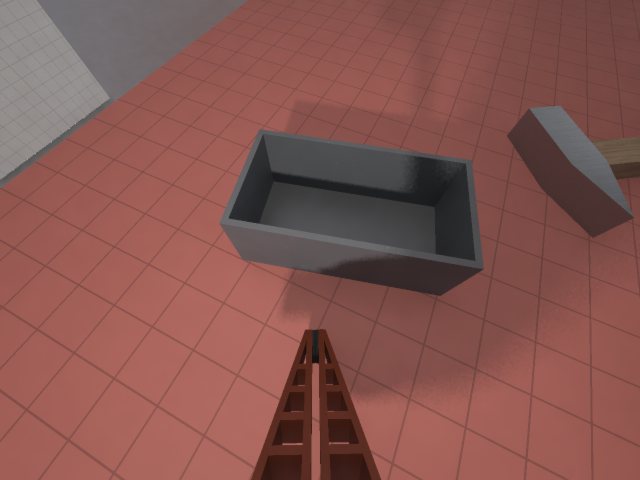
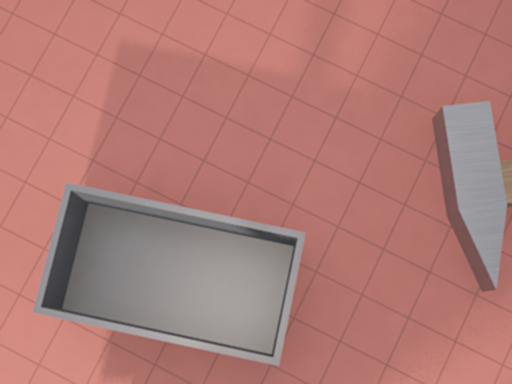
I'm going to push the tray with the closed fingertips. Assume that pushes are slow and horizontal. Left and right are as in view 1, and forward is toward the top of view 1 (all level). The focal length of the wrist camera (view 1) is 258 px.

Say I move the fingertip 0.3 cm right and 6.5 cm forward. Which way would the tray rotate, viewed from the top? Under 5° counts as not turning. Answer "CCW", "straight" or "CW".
CW
